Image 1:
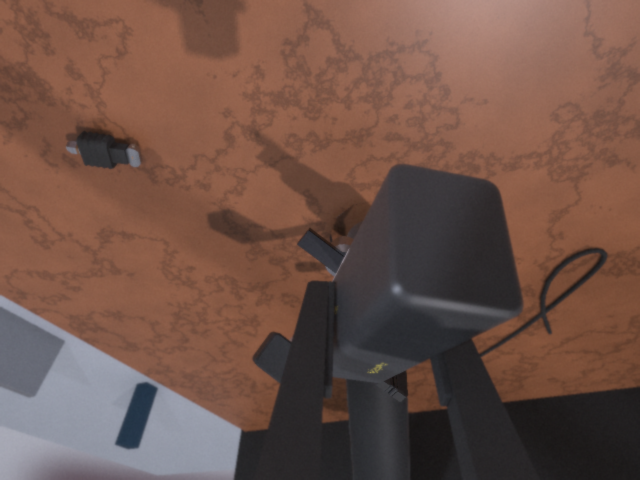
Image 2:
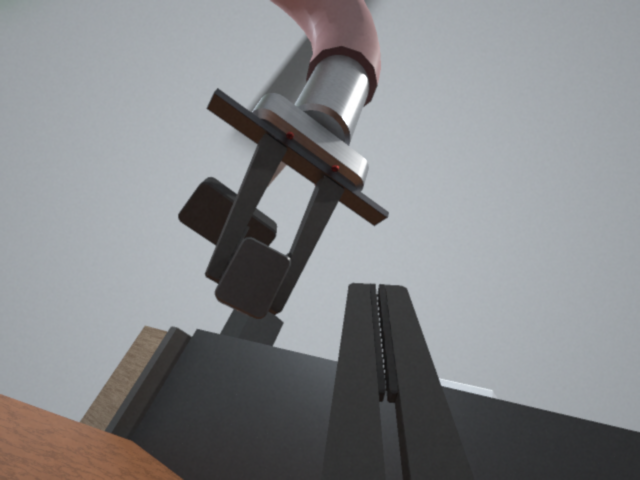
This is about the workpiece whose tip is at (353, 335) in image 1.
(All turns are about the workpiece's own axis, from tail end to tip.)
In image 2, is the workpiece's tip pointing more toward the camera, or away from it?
toward
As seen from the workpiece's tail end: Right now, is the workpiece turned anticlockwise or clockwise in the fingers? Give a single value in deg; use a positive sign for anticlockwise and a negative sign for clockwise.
-2
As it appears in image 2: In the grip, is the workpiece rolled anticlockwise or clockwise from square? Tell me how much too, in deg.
anticlockwise, 2 deg
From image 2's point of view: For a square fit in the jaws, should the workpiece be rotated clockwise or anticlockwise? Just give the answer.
clockwise
